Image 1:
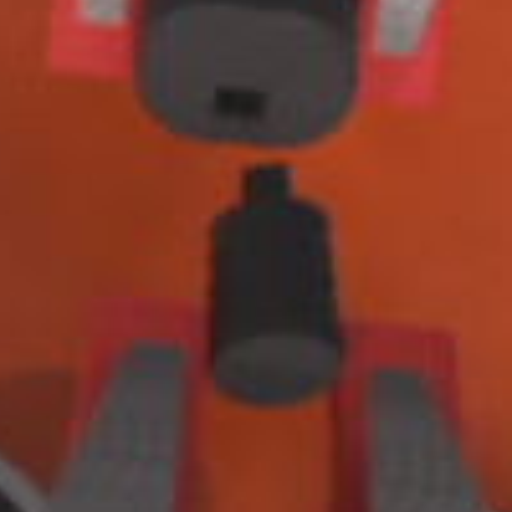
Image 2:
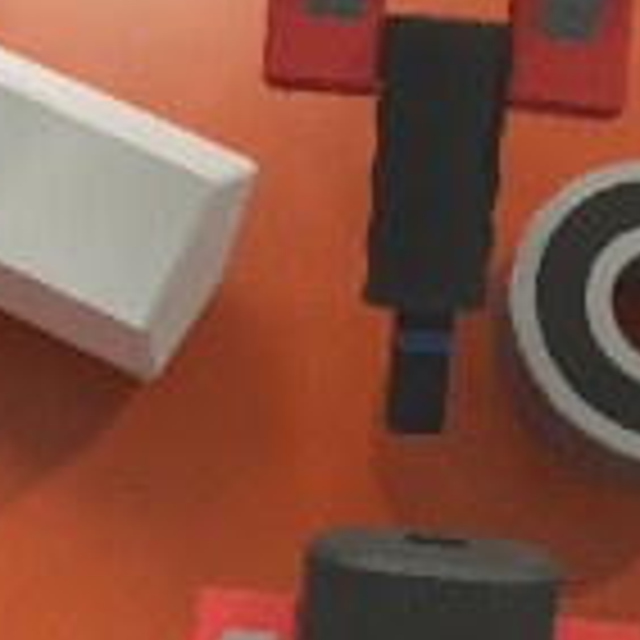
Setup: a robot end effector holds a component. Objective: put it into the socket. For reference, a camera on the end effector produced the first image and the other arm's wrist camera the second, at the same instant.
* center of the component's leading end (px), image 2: [413, 428]
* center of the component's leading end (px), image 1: [266, 176]
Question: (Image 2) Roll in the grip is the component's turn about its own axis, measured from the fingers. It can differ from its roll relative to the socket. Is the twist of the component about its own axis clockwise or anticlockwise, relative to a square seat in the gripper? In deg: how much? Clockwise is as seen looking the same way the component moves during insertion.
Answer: Can't tell exactly from this view: somewhere between 6° anticlockwise and 38° anticlockwise. A closer look or another angle would help.
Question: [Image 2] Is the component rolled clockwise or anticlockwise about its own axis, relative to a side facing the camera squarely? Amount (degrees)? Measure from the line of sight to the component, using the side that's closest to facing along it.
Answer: Can't tell exactly from this view: probably between 14° clockwise and 27° anticlockwise. A closer look or another angle would help.
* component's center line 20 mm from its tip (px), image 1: [271, 282]
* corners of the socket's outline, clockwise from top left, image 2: [406, 534], [464, 540], [467, 547], [407, 542]
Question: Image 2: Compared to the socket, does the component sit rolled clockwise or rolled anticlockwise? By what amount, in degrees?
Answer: Hard to tell from this view: probably between 13° clockwise and 20° anticlockwise. I'd look again from closer, or from another side.
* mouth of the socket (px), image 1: [240, 103]
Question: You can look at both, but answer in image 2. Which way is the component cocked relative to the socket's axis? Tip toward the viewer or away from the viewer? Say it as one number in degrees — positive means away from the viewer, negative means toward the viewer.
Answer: 13
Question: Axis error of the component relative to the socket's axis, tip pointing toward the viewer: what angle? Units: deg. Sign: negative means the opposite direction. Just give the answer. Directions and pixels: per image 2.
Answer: -13
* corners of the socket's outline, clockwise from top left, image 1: [215, 86], [268, 92], [264, 119], [212, 113]
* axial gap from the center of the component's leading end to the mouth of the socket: 0.009 m
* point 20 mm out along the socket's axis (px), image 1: [233, 241]
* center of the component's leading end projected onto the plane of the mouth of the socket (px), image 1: [267, 117]
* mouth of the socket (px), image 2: [436, 541]
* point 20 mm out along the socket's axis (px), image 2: [460, 298]
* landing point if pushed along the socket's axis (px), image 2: [402, 535]
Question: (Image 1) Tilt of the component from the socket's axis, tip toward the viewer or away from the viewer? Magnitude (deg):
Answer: 13° away
